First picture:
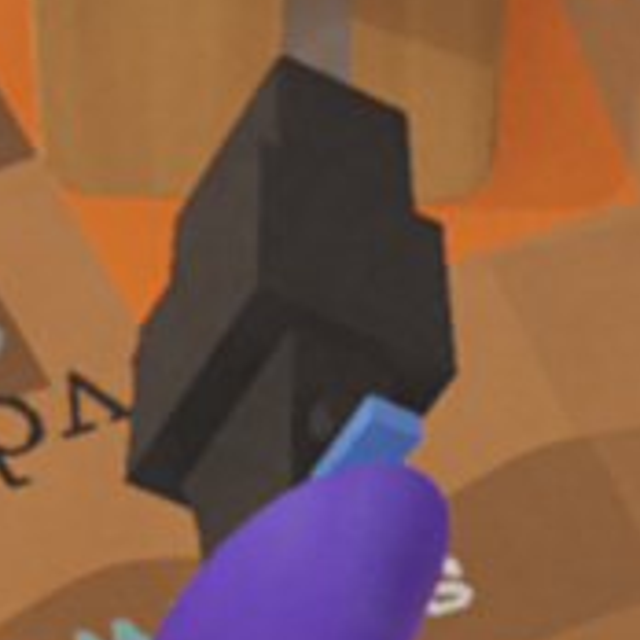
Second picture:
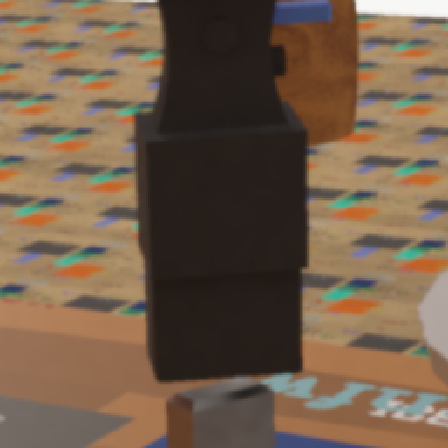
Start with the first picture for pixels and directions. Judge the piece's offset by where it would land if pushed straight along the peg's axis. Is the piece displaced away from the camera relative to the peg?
No

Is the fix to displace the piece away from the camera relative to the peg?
Yes

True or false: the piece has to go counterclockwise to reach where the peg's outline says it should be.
True.

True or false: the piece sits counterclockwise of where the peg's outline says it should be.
False.

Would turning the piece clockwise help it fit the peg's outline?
No.

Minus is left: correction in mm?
2.0 mm

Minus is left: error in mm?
-2.0 mm

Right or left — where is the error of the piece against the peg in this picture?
Left
